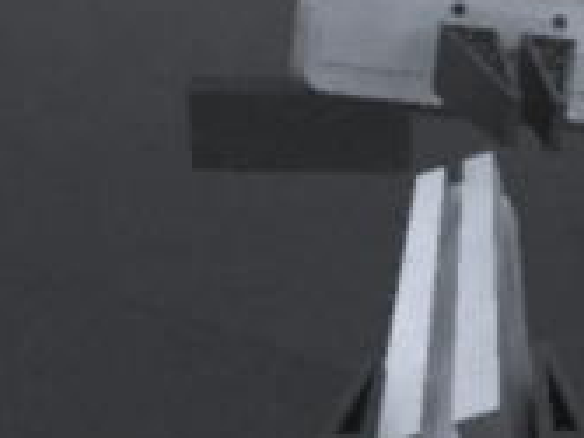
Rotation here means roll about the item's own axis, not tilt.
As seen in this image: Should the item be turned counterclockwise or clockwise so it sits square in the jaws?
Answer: Clockwise
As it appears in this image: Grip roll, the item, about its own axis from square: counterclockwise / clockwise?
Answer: Counterclockwise
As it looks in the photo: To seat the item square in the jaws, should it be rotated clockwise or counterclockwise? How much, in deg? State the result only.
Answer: Clockwise, 19°
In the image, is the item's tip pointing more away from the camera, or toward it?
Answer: Away
